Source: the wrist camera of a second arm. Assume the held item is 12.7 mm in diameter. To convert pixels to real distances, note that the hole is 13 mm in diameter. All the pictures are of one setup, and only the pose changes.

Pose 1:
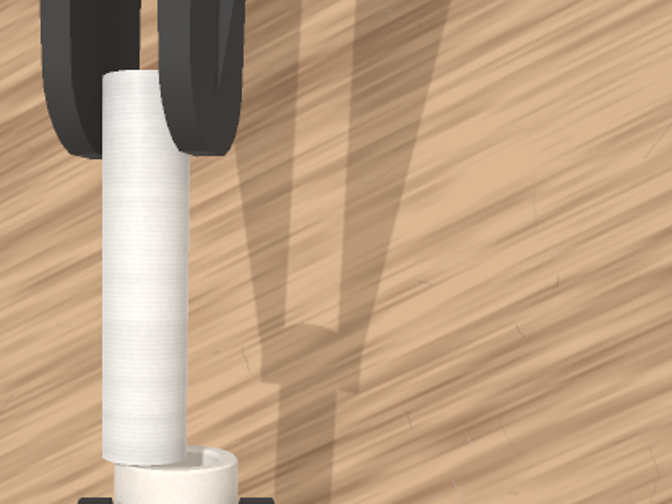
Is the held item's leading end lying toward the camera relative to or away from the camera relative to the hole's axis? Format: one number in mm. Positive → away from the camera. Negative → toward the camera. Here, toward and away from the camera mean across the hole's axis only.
-0.1

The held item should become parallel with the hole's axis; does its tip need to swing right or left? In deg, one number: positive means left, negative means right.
-1

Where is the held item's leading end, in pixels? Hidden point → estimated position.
(144, 455)

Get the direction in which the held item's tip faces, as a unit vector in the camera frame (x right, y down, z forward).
[-0.01, 0.99, 0.12]

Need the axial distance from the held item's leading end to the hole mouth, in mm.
0.2 mm

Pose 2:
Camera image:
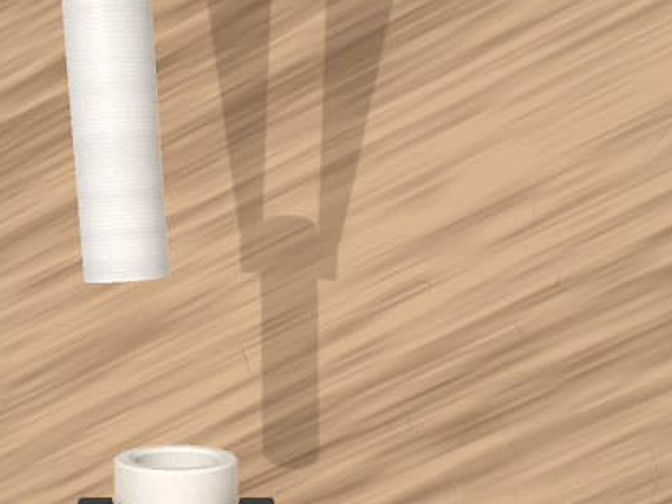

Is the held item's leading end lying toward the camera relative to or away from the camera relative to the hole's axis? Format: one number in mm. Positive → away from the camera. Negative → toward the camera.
1.2

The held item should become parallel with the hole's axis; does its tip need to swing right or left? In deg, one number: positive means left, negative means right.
4

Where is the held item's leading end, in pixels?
(127, 278)

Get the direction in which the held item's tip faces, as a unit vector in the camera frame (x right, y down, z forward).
[0.06, 0.99, 0.15]

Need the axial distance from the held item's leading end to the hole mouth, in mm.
26.8 mm

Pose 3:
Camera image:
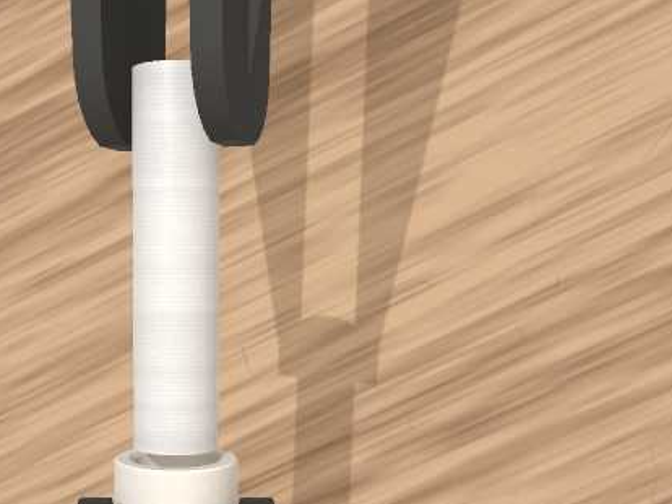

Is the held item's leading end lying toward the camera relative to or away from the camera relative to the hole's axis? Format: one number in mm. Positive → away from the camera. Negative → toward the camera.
-0.1

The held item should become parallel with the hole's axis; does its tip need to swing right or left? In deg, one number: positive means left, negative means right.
0

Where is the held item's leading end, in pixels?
(175, 446)

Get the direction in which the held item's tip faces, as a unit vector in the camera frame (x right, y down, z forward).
[0.00, 0.99, 0.11]

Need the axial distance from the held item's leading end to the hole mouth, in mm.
1.6 mm

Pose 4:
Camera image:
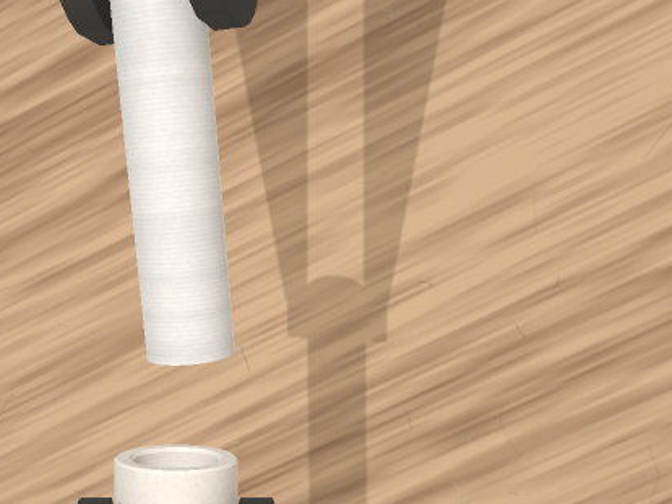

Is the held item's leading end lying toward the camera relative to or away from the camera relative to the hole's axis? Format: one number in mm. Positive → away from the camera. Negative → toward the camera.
-4.8

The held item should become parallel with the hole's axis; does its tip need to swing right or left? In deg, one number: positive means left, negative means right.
5

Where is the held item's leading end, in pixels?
(191, 354)

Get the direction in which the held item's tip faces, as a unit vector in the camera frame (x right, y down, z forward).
[0.09, 0.97, 0.22]

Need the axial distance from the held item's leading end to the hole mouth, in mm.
16.0 mm

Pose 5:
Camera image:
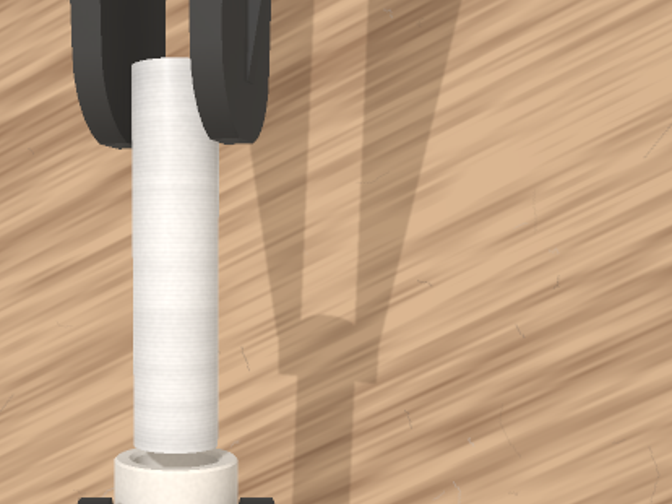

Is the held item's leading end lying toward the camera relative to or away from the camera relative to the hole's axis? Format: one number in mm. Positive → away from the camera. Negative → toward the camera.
0.0

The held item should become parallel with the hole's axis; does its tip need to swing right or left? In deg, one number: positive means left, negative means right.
0

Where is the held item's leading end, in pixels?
(175, 444)

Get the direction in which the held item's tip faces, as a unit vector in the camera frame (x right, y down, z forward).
[0.00, 0.99, 0.11]

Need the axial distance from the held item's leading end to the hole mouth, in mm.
1.9 mm

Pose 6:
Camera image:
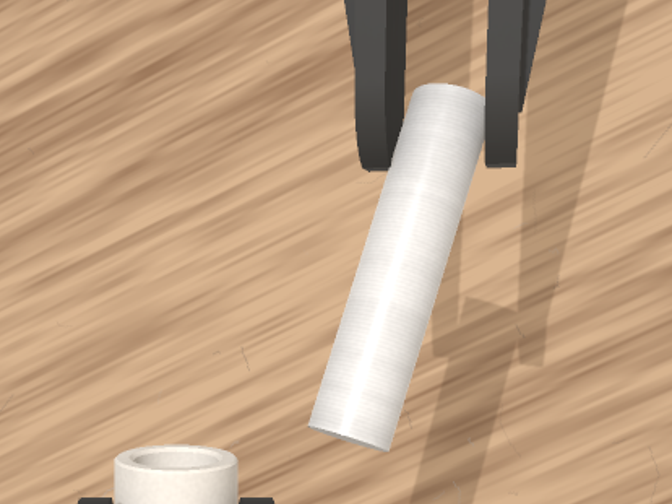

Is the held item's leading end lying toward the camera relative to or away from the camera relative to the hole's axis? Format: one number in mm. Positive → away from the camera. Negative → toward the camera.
3.3

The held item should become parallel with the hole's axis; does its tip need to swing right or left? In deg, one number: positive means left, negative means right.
-17

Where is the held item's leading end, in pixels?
(347, 439)

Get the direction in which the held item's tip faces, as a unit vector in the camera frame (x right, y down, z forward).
[-0.31, 0.95, -0.08]

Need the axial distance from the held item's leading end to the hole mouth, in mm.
2.5 mm
